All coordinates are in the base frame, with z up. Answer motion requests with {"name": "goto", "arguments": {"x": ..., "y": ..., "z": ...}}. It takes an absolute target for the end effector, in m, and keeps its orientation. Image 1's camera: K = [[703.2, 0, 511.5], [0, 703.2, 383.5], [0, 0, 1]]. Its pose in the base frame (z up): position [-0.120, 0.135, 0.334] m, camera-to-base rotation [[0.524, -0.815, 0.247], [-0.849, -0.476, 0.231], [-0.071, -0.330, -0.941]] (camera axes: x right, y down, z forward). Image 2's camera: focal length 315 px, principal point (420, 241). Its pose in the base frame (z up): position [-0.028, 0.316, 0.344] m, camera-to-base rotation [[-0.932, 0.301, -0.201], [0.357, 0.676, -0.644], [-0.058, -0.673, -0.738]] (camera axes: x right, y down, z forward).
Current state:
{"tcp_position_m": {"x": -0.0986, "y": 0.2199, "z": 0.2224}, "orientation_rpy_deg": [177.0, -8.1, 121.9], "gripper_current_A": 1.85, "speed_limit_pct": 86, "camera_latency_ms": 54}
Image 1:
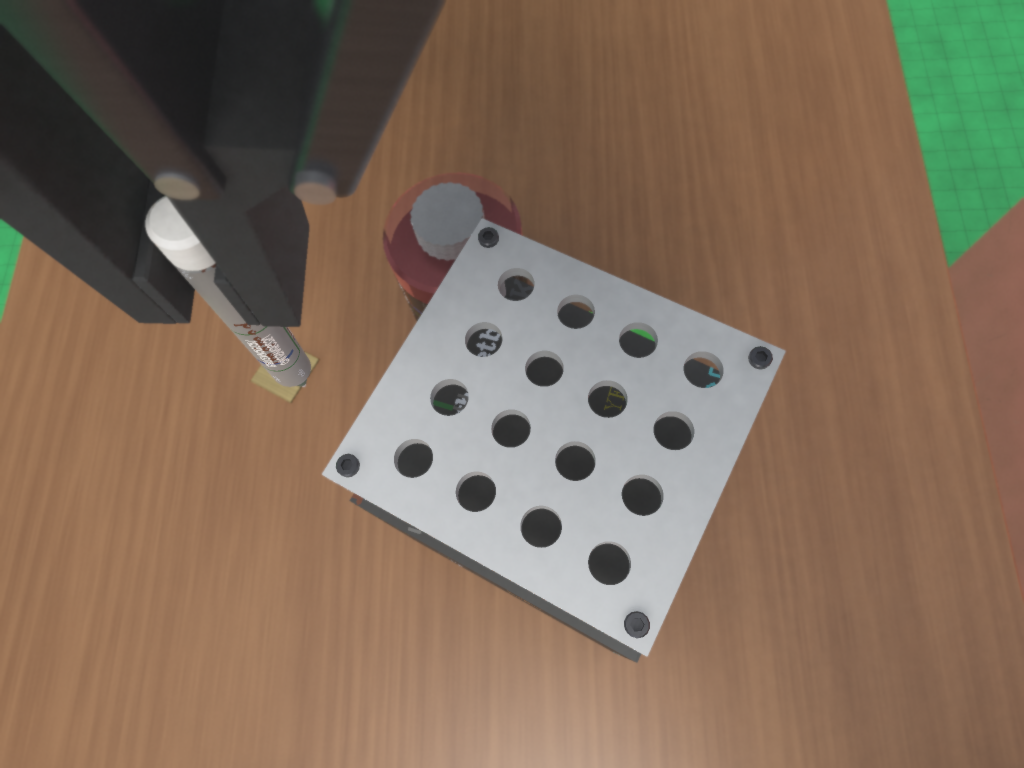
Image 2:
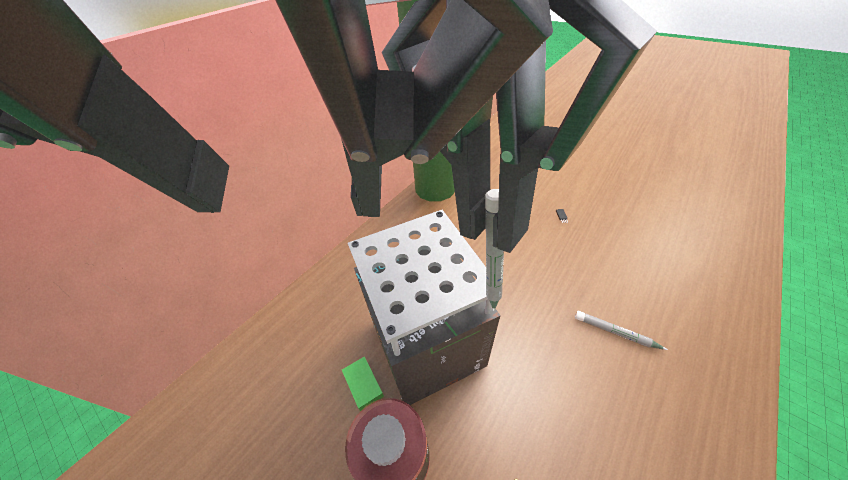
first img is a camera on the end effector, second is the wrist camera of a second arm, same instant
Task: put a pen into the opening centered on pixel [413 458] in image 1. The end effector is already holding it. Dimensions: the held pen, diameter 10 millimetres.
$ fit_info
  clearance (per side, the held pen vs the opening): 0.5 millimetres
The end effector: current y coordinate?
0.2199 m
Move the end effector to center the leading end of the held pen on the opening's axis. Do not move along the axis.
{"name": "goto", "arguments": {"x": -0.0993, "y": 0.1842, "z": 0.2224}}
